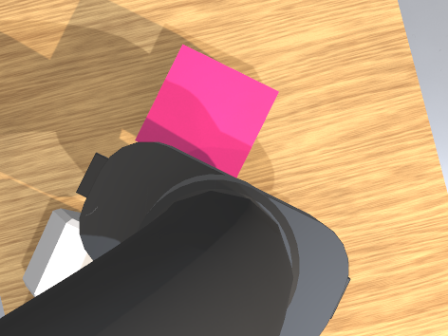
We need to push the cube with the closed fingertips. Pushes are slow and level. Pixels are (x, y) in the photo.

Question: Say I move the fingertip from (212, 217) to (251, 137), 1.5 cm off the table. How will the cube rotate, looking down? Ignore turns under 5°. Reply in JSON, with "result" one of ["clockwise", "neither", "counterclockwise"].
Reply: {"result": "counterclockwise"}
